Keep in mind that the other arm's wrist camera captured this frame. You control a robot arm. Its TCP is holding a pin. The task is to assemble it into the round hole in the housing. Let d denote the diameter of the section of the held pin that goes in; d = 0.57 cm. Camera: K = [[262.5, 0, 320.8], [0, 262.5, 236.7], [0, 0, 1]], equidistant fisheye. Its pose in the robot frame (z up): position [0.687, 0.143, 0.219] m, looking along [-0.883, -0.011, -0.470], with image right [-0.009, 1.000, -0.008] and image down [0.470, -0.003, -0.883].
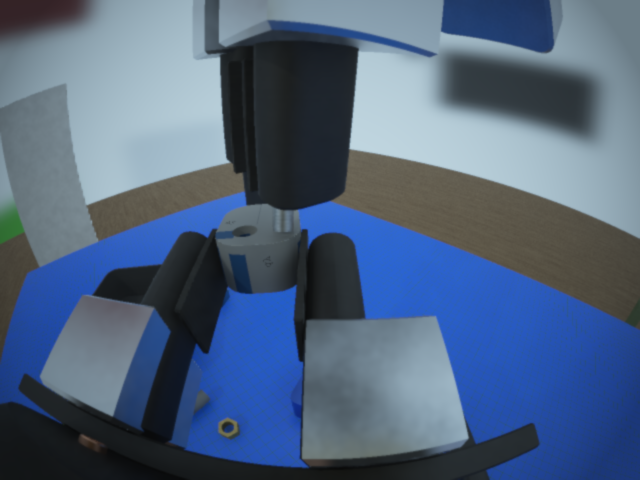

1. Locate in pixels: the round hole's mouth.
[244, 231]
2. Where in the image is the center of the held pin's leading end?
[283, 230]
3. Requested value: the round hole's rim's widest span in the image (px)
26 px
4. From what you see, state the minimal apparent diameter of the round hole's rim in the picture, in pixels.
11 px
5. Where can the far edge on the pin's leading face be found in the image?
[282, 228]
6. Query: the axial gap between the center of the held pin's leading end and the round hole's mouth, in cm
0.10 cm
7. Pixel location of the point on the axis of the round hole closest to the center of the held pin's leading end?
[244, 228]
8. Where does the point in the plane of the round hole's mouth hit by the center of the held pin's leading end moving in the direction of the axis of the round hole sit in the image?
[283, 233]
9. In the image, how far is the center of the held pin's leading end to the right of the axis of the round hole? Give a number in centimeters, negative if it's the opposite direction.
1.07
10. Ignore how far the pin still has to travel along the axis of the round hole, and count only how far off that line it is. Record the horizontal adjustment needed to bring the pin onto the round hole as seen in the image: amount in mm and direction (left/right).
10.7 mm left
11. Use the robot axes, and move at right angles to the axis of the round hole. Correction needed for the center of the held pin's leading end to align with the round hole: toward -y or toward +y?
-y
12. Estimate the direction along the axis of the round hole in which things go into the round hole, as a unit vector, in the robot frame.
[0.00, 0.00, -1.00]
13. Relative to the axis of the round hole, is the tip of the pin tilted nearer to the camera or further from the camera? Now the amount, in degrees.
nearer, 16°
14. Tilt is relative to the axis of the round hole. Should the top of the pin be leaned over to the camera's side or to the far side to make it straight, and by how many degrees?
To the camera's side, 16 degrees.
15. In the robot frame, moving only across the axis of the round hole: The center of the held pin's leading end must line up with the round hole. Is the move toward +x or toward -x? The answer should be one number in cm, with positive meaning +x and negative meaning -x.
-0.14
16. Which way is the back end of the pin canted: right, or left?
It's canted right.
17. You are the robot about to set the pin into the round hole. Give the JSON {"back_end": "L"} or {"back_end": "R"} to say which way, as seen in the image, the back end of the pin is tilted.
{"back_end": "R"}
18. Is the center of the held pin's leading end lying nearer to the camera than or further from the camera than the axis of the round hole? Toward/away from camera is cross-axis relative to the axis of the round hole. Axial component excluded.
nearer
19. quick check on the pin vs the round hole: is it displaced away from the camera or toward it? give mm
toward the camera, 4.3 mm
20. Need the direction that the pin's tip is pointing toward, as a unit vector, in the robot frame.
[0.28, -0.03, -0.96]
